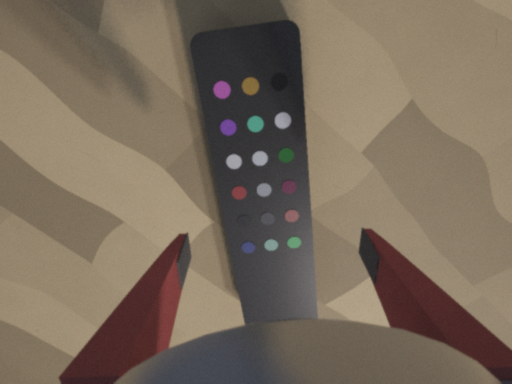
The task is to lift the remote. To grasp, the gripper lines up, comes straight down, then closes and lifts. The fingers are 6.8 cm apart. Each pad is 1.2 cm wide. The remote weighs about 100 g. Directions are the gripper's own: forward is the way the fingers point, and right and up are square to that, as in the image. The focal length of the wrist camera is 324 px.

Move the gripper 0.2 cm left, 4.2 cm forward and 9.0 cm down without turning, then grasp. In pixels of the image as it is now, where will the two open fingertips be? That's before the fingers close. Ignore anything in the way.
(215, 323) and (322, 321)

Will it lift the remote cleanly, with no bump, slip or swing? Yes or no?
No
